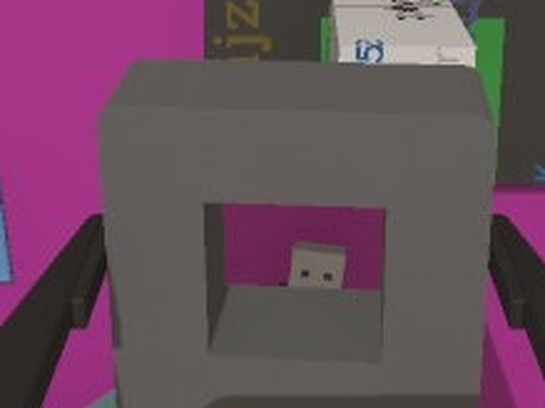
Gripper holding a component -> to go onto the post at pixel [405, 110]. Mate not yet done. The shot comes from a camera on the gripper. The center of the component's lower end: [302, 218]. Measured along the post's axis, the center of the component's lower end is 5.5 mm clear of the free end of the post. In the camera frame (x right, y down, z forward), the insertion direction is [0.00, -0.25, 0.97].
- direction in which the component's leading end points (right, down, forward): [0.07, -0.30, 0.95]
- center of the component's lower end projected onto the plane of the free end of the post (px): [302, 203]
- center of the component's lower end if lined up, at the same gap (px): [409, 123]

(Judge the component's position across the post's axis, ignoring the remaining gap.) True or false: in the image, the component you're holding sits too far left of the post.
True

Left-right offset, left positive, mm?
19.7 mm

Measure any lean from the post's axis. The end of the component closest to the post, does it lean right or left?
It leans right.

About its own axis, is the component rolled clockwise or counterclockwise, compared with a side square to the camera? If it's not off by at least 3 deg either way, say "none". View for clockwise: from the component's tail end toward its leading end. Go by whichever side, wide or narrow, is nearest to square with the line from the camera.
counterclockwise

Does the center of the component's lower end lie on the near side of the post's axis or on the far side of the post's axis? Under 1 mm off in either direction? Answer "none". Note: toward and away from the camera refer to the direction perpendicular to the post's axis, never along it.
far side

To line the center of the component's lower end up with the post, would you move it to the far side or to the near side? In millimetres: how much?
14.7 mm to the near side
